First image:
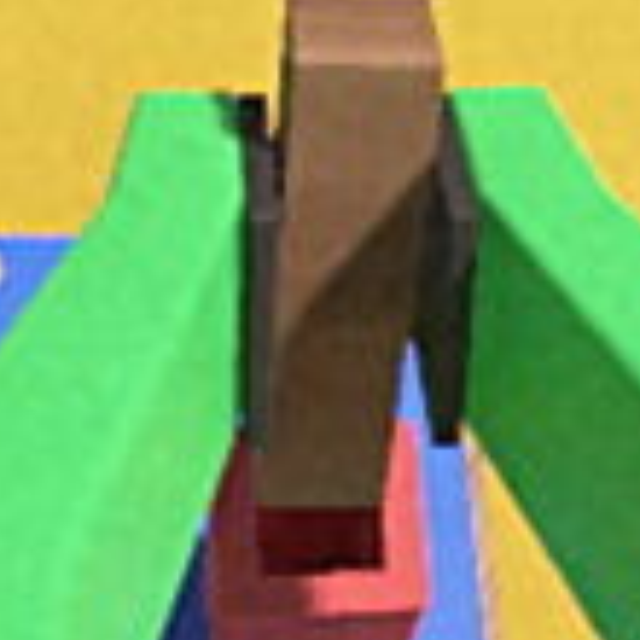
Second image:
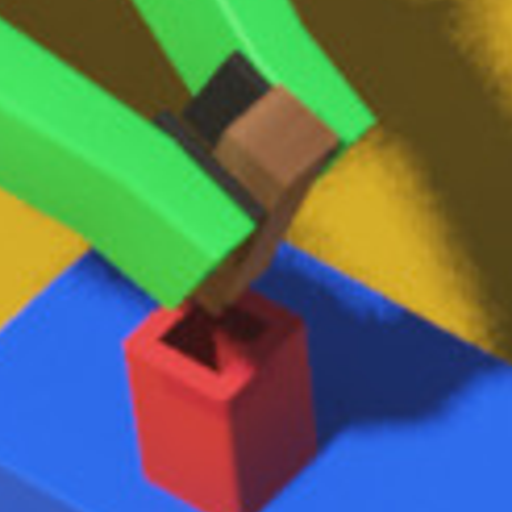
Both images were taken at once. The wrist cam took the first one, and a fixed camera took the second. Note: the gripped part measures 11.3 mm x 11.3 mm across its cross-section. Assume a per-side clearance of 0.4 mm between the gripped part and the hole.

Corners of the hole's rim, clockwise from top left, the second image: [155, 340], [208, 290], [271, 325], [219, 376]
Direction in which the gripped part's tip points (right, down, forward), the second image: [-0.38, 0.42, 0.82]
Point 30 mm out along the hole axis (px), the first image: [345, 389]
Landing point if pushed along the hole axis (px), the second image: [220, 327]
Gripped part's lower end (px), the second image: [212, 266]
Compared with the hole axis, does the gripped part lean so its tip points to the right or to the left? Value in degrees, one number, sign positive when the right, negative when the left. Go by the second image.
-15
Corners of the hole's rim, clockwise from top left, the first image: [252, 461], [378, 455], [388, 571], [258, 577]
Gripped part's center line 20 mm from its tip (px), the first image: [335, 290]
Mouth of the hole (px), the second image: [214, 332]
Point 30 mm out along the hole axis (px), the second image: [196, 196]
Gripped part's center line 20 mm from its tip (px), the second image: [242, 211]
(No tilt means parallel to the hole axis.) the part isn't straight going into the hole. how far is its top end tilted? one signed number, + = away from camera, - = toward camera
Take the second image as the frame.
-20°
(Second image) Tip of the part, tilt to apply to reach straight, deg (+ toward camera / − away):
20°
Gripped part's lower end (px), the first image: [315, 462]
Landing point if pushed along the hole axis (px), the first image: [305, 515]
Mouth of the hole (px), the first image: [319, 516]
